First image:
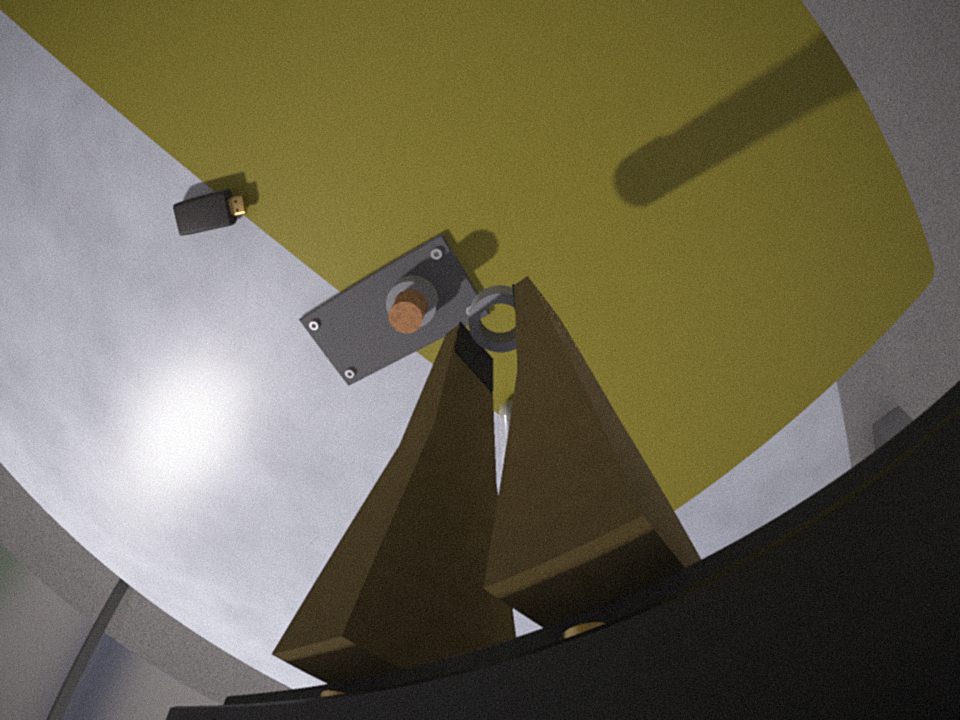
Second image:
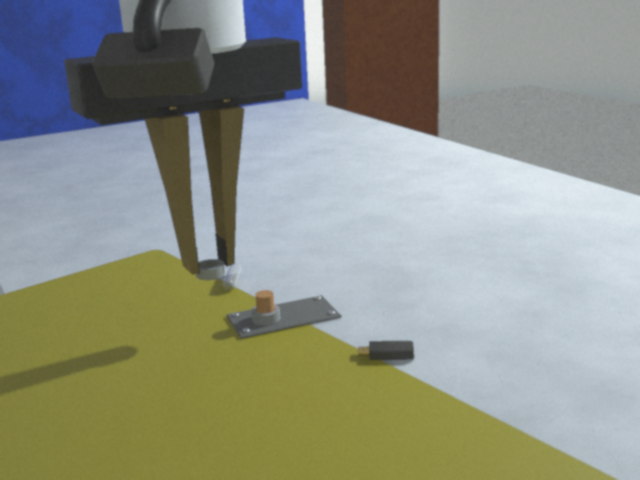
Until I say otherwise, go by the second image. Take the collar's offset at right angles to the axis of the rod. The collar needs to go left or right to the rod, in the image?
Right
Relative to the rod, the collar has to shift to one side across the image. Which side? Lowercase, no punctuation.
right
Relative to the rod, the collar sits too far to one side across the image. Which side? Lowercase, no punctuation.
left
